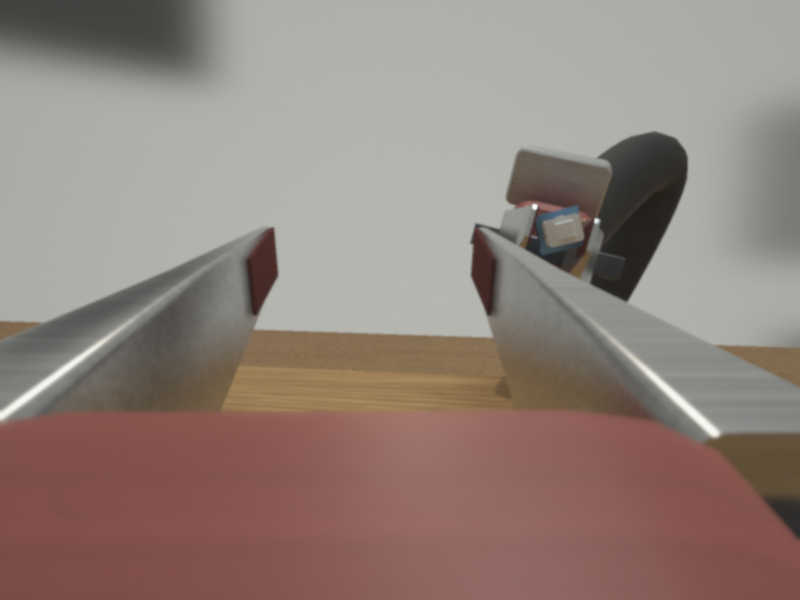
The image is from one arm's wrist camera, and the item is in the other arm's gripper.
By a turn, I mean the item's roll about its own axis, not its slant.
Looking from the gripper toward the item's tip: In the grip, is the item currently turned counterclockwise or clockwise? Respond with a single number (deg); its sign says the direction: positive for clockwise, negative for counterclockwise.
27.9

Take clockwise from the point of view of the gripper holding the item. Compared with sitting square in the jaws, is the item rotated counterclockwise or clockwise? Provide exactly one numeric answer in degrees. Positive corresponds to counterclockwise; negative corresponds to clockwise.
-27.9

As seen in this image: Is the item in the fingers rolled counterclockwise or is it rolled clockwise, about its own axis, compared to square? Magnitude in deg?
counterclockwise, 27.9 degrees
